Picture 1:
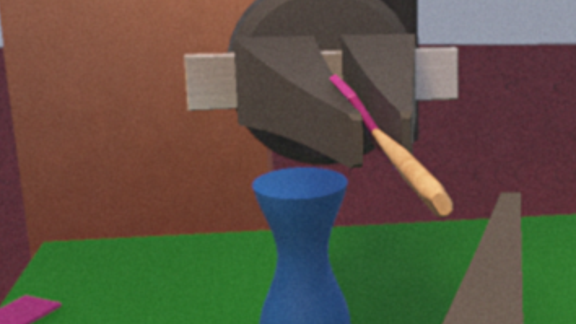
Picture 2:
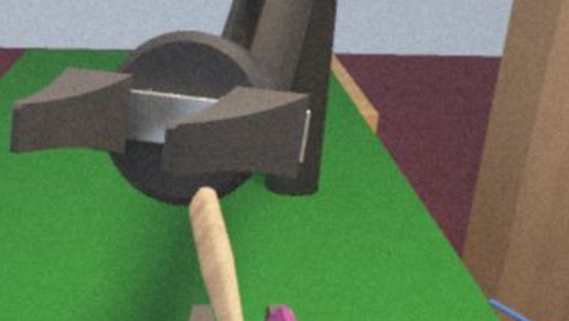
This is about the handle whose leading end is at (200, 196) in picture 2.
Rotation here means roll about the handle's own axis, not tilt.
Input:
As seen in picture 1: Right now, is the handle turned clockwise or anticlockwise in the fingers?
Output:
anticlockwise
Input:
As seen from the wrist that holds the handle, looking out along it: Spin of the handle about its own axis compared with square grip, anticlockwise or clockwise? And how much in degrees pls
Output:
clockwise, 31.5°
